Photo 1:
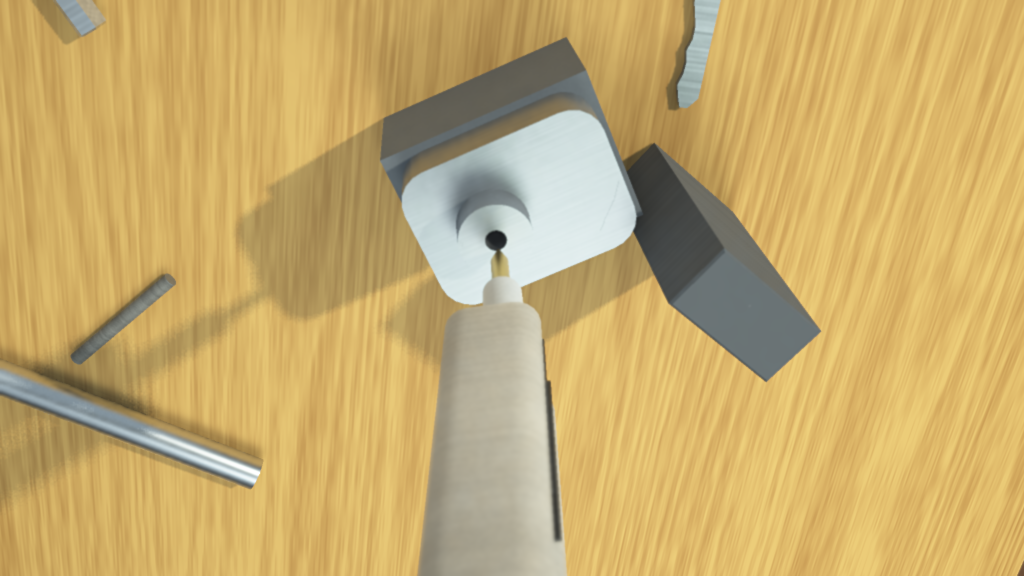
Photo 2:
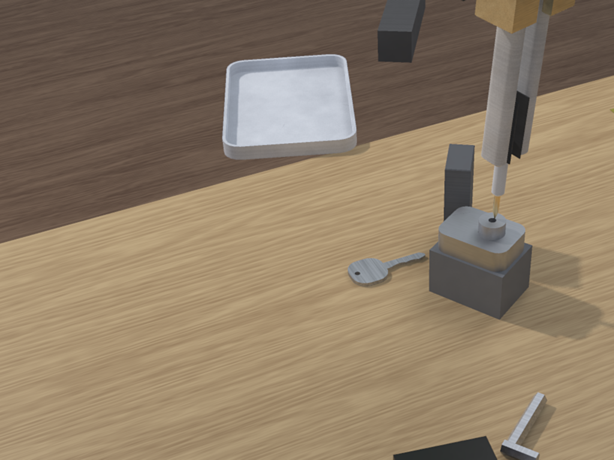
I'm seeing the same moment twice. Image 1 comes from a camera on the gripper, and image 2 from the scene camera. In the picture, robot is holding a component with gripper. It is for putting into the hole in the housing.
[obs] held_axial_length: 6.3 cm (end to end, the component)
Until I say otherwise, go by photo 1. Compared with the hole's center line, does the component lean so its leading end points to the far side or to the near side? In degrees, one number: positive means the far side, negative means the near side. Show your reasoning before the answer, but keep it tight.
Leading end at (498,249)
20 mm back along its center line: (501,291)
If it were straight, that would be at (505,288)
The difference has a component of 2.3 px to the far side
At about 4.18 px/mm, that's 2.3 / 4.18 = 0.6 mm
Its rear end leans asin(0.6 / 20) = 2° that way, so its leading end points to the near side
=> -2

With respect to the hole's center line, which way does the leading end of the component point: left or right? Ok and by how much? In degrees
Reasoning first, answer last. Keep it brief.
Leading end at (498,249)
20 mm back along its center line: (501,291)
If it were straight, that would be at (505,288)
The difference has a component of 4.1 px left
At about 4.69 px/mm, that's 4.1 / 4.69 = 0.9 mm
Its rear end leans asin(0.9 / 20) = 3° that way, so its leading end points right
=> right, 3°

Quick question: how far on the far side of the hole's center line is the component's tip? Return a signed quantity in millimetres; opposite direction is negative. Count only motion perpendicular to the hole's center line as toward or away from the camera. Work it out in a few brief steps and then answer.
Photo 1: leading end at (498,249), hole at (496,240)
Photo 2: leading end at (494,218), hole at (492,220)
Let g be the gap along the axis, d the offset away from photo 1's camera, and s the offset to the right in photo 1
s ≈ 0.2 mm
In photo 1 it looks 2.2 mm out along the axis: 0.41 g + 0.91 d = 2.2
In photo 2 it looks 1.2 mm out along the axis: 0.81 g + 0.44 d + 0.38 s = 1.2
Solving: g = 0.1 mm, d = 2.4 mm
=> +2.4
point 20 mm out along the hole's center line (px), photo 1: (502,278)
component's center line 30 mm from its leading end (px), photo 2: (499,180)
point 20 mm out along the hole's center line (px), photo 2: (493,194)
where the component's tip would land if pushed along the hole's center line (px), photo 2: (494,218)
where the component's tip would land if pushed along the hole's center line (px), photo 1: (498,249)

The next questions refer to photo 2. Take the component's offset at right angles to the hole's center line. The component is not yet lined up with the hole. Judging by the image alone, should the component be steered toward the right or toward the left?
Toward the left

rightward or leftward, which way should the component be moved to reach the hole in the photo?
leftward
